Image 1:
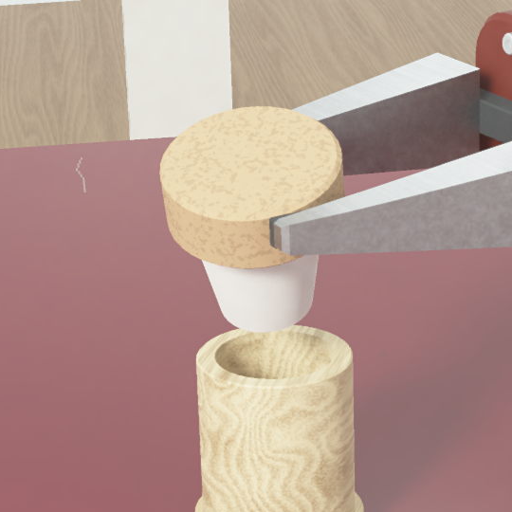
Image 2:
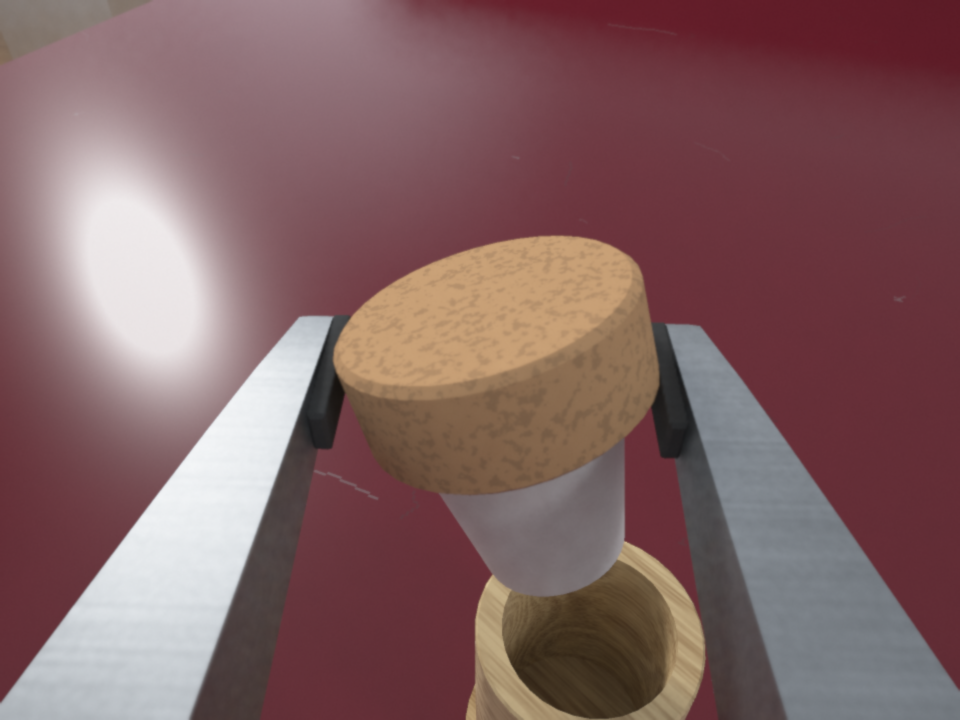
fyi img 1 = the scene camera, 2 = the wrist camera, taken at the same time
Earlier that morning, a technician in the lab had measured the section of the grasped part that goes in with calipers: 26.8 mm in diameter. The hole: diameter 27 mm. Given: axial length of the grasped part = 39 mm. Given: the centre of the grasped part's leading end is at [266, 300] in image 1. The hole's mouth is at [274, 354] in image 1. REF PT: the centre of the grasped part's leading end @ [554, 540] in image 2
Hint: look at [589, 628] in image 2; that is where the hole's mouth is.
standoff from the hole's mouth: 16.3 mm
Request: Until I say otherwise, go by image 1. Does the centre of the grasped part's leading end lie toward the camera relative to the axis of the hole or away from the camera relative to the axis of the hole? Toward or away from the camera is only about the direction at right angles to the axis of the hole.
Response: toward
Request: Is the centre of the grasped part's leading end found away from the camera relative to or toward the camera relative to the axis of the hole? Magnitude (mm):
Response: toward, 7.9 mm
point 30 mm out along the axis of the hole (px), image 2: [613, 513]
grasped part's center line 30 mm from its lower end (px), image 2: [501, 367]
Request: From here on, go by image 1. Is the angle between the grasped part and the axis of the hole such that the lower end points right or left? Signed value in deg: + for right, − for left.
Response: +3.5
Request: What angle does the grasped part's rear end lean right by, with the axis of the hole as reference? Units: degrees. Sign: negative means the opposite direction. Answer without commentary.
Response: -3.5
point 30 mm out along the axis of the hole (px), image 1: [270, 229]
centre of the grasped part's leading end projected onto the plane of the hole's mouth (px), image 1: [268, 368]
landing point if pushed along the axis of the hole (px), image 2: [547, 598]
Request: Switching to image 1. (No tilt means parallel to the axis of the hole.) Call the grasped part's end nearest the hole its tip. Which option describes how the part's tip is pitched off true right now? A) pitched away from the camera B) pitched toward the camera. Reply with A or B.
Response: A
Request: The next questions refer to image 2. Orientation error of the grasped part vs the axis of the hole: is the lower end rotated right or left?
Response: right
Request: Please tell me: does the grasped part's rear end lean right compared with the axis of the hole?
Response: no
